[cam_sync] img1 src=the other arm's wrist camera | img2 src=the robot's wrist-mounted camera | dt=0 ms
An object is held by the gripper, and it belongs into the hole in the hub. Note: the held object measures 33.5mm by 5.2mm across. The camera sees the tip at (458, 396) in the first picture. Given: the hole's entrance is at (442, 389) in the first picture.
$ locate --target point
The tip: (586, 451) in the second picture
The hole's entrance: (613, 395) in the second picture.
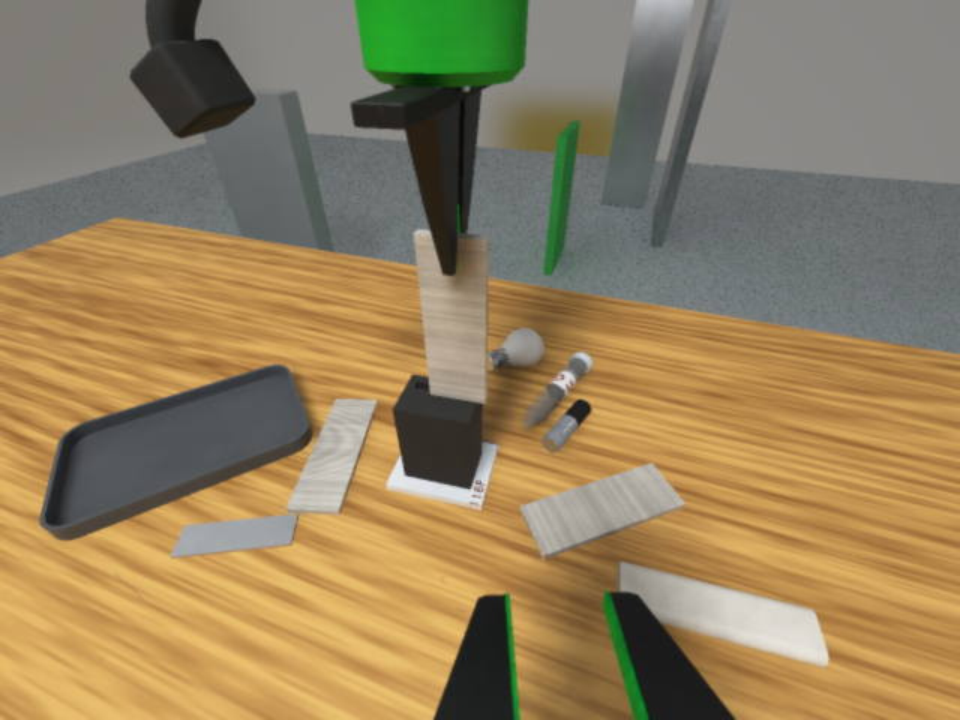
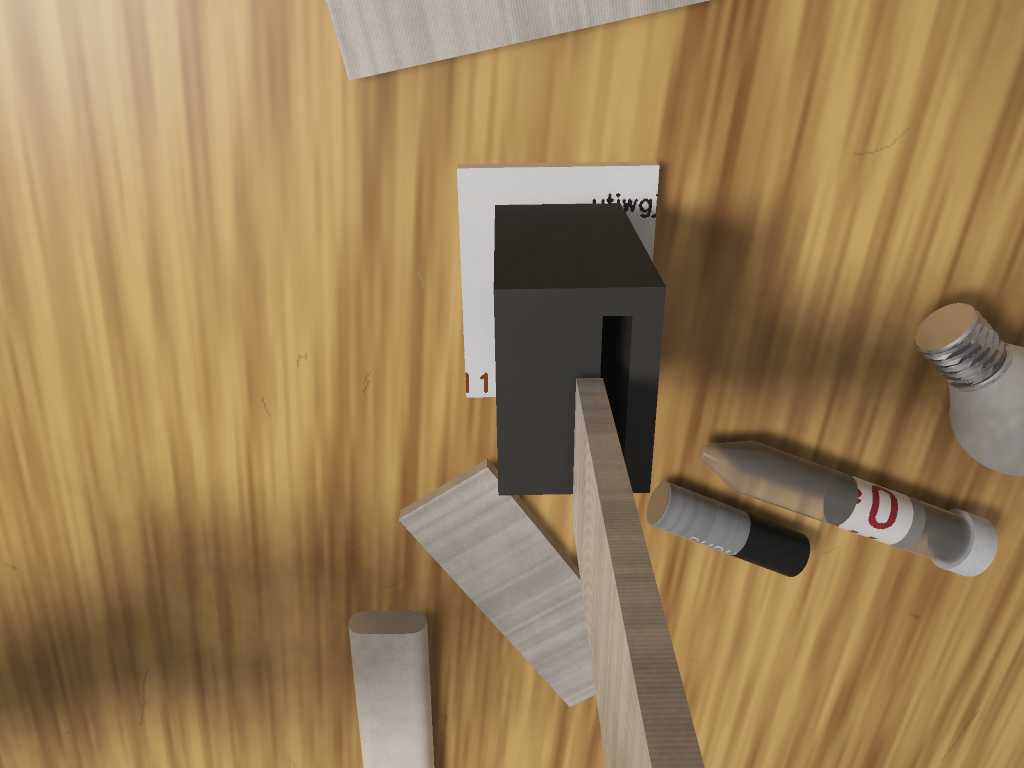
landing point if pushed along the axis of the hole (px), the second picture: (586, 448)
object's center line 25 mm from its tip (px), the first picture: (457, 363)
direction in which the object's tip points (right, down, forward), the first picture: [0.00, 0.78, 0.62]
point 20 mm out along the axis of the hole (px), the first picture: (440, 363)
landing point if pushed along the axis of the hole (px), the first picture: (458, 398)
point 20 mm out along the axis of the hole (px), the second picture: (628, 448)
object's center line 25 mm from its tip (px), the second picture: (600, 526)
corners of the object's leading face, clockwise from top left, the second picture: (576, 377), (602, 377), (596, 519), (572, 519)
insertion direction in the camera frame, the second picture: [-0.01, -0.45, 0.89]
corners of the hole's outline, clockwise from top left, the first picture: (417, 381), (470, 390), (467, 396), (414, 387)
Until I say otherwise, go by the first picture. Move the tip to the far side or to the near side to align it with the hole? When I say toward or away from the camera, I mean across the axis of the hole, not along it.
far side
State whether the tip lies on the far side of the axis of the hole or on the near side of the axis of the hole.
near side
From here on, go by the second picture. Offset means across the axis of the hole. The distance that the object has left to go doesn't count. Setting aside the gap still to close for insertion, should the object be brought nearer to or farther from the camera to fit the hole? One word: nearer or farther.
nearer
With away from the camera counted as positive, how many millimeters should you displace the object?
-10.4 mm
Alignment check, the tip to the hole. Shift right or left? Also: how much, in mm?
7.7 mm right
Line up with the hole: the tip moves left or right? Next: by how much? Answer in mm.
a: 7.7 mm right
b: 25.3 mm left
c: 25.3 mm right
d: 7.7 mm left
a
